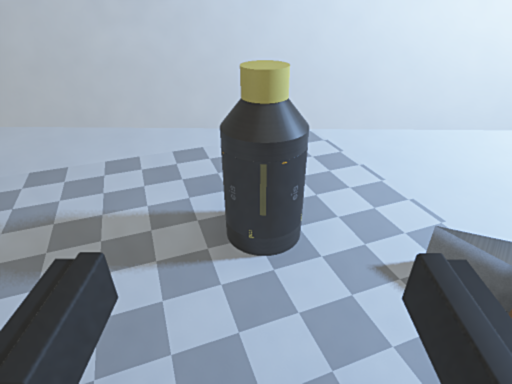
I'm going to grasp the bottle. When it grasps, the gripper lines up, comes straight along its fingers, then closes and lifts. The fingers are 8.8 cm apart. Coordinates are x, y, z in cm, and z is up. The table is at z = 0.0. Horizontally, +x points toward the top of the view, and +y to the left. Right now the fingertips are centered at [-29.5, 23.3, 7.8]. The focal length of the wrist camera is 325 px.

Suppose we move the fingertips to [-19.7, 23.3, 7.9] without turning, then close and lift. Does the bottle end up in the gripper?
No.
